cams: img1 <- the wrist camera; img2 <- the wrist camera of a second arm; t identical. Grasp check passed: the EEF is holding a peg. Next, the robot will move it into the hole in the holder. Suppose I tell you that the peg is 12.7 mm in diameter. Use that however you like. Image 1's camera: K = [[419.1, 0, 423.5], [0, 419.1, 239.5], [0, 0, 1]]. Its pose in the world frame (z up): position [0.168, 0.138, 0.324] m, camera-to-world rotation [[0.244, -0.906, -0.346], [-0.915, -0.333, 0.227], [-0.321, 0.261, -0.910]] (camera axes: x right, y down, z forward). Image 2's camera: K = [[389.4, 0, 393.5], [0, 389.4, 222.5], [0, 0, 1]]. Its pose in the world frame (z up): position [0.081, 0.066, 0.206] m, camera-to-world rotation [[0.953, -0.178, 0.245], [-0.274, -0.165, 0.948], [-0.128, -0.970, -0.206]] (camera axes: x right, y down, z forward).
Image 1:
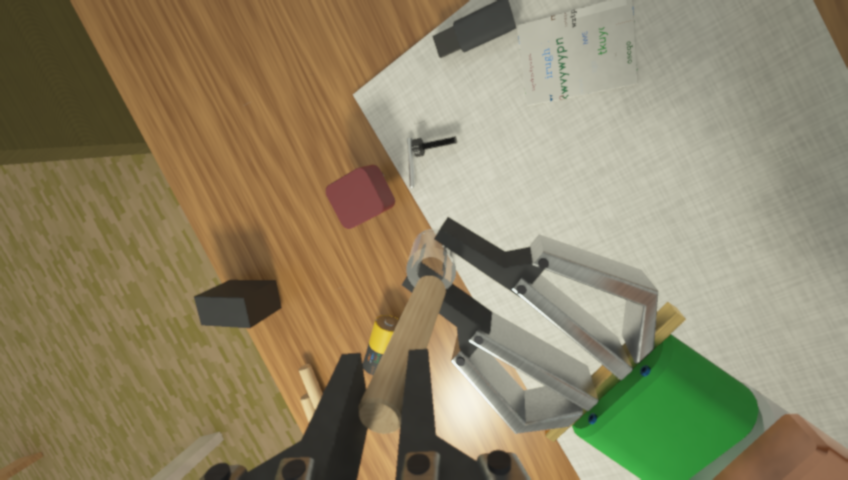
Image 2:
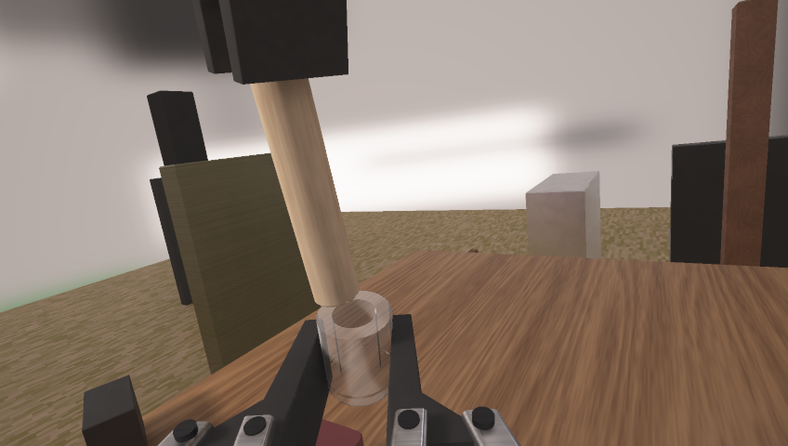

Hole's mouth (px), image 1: (431, 270)
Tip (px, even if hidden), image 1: (431, 288)
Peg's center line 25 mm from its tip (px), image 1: (417, 321)
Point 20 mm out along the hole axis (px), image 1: (427, 291)
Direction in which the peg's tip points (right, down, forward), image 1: [0.21, -0.39, 0.90]
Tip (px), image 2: (337, 295)
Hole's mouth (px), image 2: (354, 312)
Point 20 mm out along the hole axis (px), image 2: (346, 253)
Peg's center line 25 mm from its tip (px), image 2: (315, 211)
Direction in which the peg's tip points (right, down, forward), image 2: [0.18, 0.92, 0.36]
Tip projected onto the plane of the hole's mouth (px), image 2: (341, 319)
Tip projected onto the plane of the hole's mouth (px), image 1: (432, 279)
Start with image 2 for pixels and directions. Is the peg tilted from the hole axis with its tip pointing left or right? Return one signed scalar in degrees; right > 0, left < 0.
+6.2
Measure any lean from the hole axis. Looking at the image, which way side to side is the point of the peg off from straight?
Right
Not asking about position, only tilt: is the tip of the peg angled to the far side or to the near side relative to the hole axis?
Near side
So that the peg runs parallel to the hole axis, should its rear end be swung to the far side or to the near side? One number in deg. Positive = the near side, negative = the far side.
+6.0
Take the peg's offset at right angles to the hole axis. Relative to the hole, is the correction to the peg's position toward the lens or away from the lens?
Away from the lens
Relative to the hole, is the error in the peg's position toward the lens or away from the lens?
Toward the lens
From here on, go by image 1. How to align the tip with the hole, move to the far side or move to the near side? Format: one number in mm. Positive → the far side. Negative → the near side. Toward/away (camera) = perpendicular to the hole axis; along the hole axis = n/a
-4.2
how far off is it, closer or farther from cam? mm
farther, 4.2 mm
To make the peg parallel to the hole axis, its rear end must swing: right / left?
Right
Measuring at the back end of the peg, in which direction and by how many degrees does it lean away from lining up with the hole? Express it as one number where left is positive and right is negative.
+7.2°
